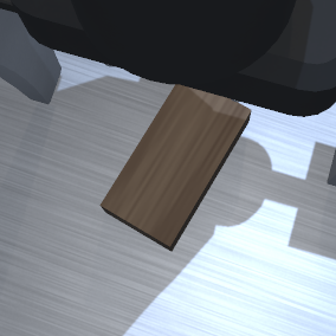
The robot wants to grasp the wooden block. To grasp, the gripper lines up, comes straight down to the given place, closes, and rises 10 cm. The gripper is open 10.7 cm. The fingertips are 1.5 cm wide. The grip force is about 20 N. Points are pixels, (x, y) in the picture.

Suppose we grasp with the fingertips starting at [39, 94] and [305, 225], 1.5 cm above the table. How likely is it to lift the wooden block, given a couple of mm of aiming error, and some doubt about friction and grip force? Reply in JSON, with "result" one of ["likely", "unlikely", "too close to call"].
{"result": "too close to call"}
